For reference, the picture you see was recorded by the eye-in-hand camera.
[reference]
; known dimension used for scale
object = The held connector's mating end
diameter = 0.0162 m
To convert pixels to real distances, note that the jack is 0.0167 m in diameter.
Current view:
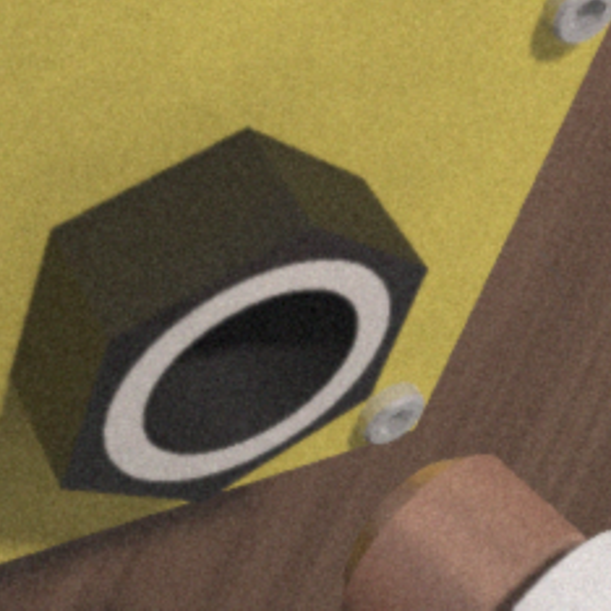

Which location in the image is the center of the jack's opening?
(255, 372)

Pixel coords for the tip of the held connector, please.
(403, 524)

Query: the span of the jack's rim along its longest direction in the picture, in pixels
246 px

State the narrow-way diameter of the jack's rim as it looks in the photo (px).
119 px

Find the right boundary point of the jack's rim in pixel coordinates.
(355, 307)

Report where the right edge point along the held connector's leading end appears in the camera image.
(457, 468)

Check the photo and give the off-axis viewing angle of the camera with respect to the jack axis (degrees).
59 degrees

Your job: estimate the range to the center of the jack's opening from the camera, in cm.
10.7 cm

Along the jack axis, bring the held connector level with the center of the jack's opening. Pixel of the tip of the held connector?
(337, 416)

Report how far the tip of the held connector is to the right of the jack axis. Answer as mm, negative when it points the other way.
3.4

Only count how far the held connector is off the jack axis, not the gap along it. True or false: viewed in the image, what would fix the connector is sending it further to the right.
False

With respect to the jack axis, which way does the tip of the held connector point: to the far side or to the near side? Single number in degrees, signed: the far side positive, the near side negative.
1

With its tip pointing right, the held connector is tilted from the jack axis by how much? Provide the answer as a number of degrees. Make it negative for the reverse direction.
-12

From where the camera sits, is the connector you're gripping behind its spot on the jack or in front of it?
Behind

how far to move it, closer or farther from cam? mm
closer, 12.5 mm
